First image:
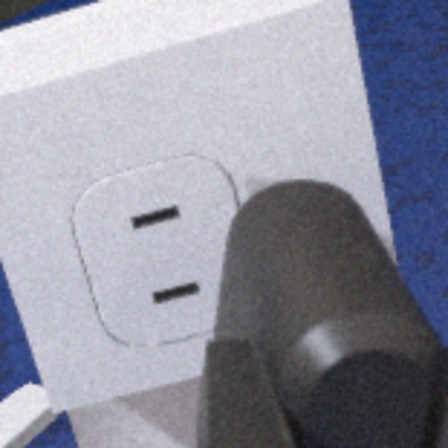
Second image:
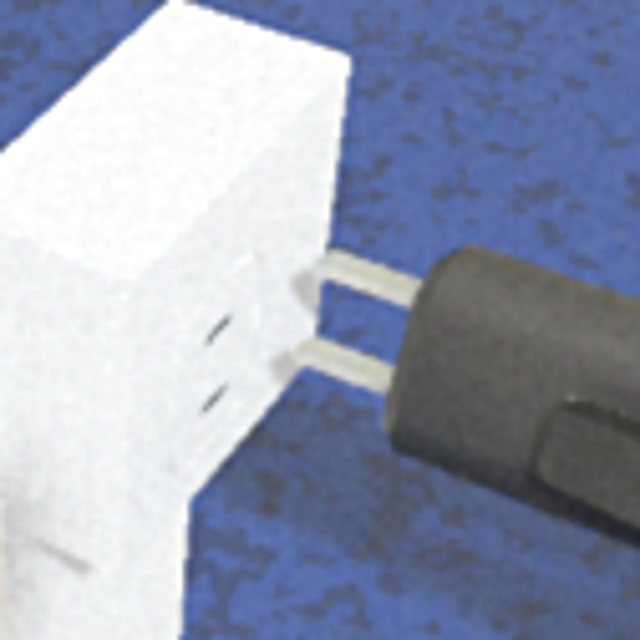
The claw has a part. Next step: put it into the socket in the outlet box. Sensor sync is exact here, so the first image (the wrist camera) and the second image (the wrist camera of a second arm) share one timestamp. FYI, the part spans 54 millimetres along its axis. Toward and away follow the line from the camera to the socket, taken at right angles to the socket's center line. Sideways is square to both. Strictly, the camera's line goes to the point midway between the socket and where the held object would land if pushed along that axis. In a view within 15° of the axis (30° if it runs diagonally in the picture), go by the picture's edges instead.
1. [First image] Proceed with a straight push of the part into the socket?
No. Roll the part 19° counterclockwise, as seen from its back end. Shift the part 13.9 mm left and 3.0 mm to the far side. Then slide it straight in.
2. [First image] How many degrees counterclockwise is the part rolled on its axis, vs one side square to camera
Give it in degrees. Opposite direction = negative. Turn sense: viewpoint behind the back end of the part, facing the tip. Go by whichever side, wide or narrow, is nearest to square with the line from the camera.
-28
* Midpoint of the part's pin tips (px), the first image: (262,225)
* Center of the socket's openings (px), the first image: (165,255)
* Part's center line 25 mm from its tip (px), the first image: (300,313)
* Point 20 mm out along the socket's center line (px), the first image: (185,325)
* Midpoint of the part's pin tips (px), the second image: (308,302)
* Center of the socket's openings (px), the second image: (215,365)
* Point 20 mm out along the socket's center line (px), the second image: (350,421)
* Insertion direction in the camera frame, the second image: [-0.81, -0.40, 0.44]
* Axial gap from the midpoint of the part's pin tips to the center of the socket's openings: 6.2 mm
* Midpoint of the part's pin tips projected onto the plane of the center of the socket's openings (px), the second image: (267,287)
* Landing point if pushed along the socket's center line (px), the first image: (254,205)
